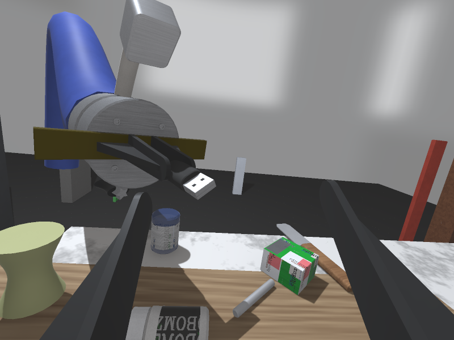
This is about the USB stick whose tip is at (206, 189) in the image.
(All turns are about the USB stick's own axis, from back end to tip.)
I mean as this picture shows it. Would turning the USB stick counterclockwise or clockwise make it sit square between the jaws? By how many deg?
31° clockwise
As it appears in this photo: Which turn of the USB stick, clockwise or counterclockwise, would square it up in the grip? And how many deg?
31° clockwise
